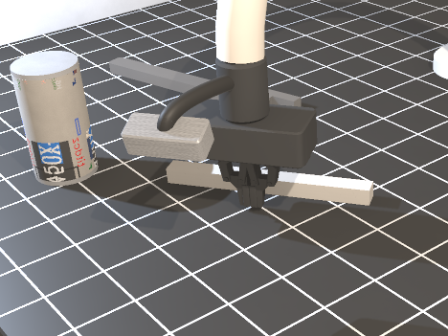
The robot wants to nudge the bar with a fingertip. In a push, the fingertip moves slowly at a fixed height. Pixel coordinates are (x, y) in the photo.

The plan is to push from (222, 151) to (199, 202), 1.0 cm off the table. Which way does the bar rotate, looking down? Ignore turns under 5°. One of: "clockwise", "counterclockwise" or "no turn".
counterclockwise
